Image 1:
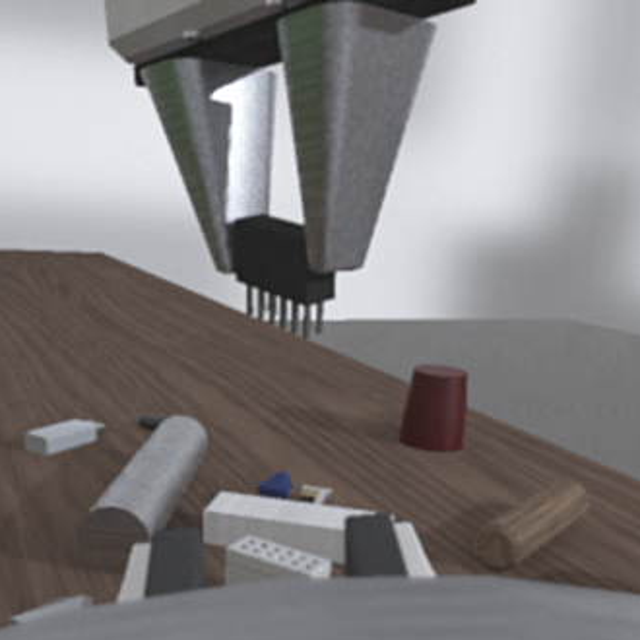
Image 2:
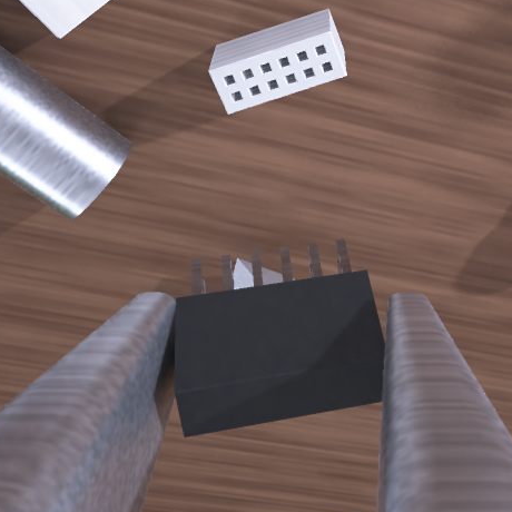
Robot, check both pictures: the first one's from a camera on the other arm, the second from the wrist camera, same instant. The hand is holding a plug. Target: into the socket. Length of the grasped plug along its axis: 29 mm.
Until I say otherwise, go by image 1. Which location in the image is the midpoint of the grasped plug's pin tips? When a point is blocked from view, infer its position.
(283, 323)

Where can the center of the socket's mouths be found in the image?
(278, 553)

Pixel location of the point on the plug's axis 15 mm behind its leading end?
(283, 274)

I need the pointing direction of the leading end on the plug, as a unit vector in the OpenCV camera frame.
[-0.01, 0.85, 0.52]

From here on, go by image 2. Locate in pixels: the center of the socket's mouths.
(278, 74)

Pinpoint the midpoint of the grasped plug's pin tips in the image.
(270, 262)

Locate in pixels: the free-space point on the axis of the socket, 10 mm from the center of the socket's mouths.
(277, 89)

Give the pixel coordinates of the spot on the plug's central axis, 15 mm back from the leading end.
(278, 327)

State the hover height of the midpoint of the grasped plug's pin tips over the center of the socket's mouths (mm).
78

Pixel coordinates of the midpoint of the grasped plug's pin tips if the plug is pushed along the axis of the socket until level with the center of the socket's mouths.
(283, 89)

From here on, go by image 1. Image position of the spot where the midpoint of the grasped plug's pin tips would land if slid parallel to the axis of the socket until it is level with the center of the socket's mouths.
(270, 558)

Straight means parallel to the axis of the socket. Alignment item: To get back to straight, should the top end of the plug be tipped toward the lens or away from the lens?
The top end should be tipped 11° away from the lens.

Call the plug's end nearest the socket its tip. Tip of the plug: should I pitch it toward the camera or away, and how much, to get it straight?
Toward, 11°

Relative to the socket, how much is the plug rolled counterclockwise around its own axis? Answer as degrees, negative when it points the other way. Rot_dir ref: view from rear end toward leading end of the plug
-17

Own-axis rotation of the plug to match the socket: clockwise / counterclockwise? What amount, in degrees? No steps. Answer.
17° counterclockwise

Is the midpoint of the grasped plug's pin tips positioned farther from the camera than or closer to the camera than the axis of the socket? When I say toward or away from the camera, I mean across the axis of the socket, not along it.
Closer

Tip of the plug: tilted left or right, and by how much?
Right by 3°

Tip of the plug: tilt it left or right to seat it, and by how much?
Left by 3°

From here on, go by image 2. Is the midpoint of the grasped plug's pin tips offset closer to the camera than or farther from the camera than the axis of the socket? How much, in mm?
4 mm farther

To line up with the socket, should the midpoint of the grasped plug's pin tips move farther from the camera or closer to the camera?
Closer
